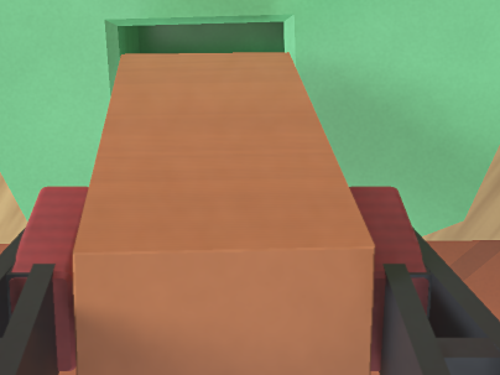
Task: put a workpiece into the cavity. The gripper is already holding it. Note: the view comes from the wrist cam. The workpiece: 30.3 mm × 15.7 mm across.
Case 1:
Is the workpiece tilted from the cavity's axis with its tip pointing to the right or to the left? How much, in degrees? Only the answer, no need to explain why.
Left, 5.7 degrees

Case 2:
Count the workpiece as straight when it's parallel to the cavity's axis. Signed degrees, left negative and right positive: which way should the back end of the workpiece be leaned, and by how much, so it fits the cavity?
-5.7°

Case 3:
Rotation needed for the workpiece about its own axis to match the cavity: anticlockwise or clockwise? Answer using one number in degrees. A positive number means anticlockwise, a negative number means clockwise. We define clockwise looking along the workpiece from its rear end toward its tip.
2.8

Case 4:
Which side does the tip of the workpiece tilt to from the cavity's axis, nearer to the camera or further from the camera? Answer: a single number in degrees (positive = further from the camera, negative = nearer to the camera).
3.5

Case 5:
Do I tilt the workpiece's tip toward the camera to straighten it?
Yes.

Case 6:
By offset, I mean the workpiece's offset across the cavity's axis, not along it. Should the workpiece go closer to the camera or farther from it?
Closer
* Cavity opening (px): (201, 71)
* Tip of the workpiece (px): (205, 94)
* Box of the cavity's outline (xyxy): [115, 24, 286, 115]
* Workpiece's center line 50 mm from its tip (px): (217, 235)
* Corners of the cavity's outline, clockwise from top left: (115, 29), (283, 24), (286, 112), (122, 115)
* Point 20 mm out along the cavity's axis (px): (191, 112)
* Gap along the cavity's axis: 9.4 mm
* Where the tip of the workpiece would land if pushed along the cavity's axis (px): (209, 76)
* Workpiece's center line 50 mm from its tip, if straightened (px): (172, 249)
